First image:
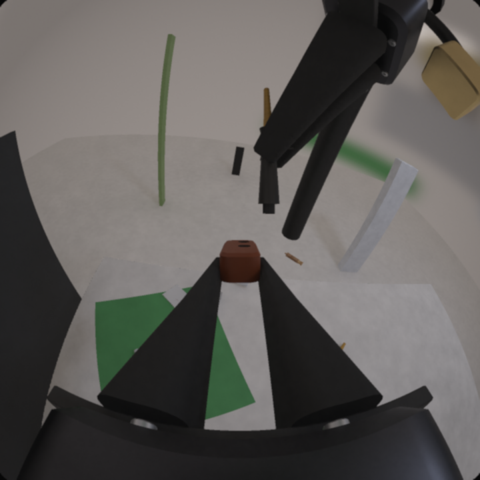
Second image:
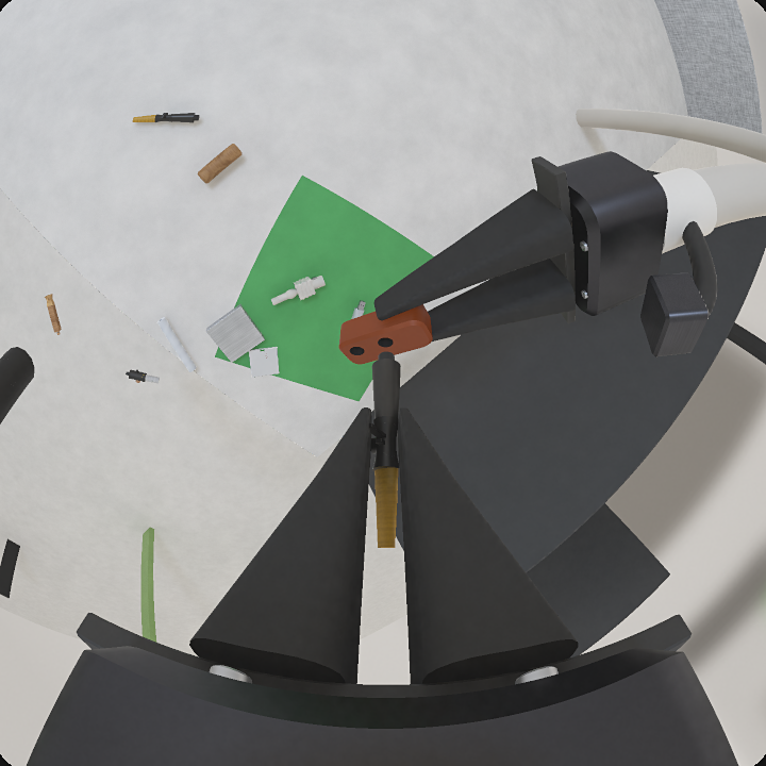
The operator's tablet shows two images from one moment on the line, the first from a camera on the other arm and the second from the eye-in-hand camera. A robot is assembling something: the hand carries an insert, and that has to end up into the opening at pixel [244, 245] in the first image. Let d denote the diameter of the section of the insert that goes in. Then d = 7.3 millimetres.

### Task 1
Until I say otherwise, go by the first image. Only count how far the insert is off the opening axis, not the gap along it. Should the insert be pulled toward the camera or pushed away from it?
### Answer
pushed
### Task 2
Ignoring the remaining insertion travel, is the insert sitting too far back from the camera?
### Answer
No.
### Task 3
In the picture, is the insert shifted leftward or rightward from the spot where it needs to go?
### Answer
It's shifted rightward.
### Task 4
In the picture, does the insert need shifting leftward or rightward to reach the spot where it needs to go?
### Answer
It needs shifting leftward.
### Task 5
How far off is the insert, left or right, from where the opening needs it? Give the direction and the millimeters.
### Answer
14.7 mm right
